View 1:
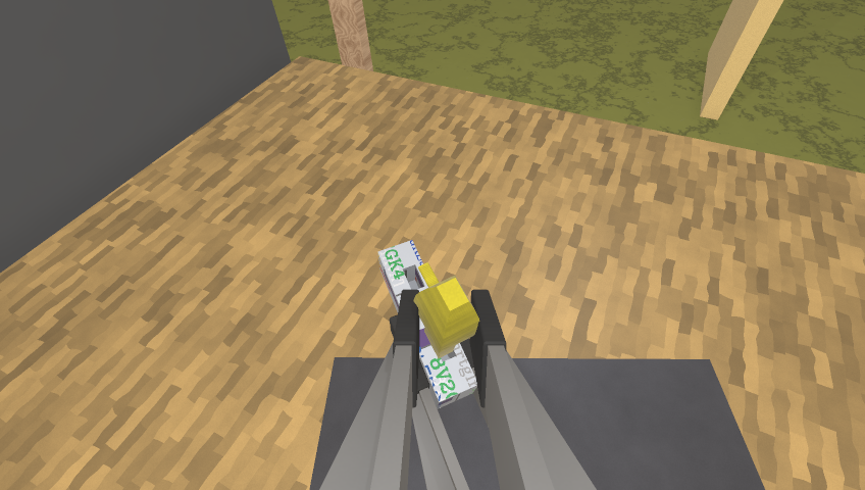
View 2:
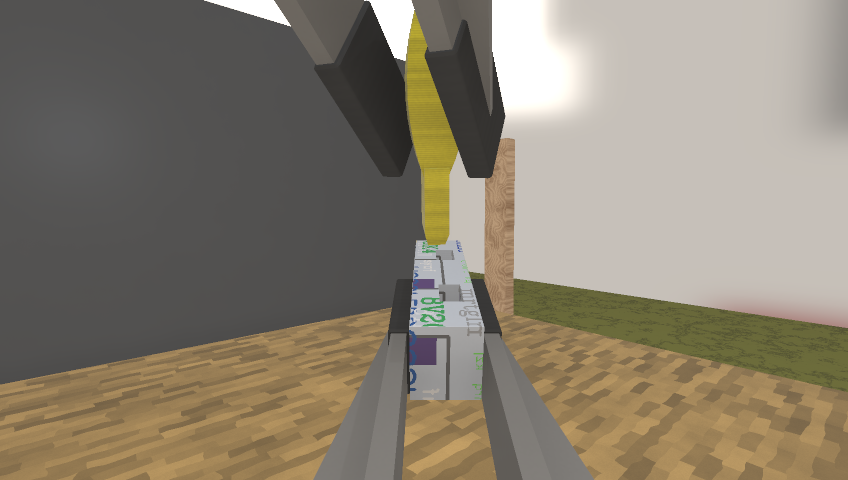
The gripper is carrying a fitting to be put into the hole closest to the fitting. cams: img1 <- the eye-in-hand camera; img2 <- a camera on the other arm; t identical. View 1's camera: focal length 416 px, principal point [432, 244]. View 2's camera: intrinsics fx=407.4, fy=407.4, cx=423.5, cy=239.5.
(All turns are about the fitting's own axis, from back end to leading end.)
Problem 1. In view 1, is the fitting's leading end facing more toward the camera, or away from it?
Away
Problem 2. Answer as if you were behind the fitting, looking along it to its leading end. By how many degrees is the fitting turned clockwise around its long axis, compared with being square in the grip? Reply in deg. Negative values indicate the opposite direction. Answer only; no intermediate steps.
-28
